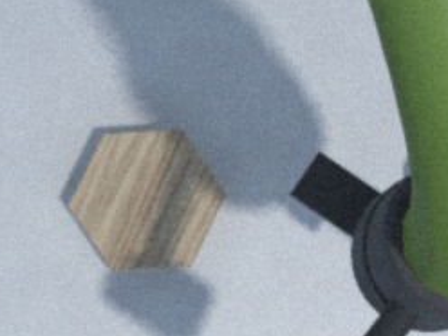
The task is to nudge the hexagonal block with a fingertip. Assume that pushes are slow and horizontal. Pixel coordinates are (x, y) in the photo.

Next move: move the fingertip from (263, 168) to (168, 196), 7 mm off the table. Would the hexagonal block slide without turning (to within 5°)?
Yes
